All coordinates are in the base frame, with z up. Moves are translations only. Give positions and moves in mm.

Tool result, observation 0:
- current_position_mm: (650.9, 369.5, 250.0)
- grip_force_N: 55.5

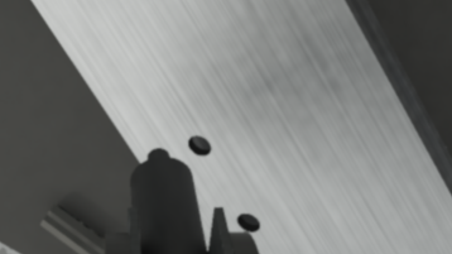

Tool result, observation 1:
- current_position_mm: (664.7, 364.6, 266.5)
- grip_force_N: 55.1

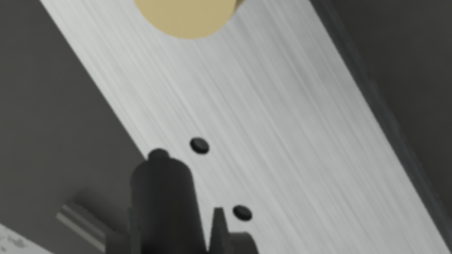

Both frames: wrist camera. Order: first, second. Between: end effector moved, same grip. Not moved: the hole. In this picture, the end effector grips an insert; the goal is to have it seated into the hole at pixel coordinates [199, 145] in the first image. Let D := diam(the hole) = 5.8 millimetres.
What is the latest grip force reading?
55.1 N
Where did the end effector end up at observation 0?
(650.9, 369.5, 250.0)
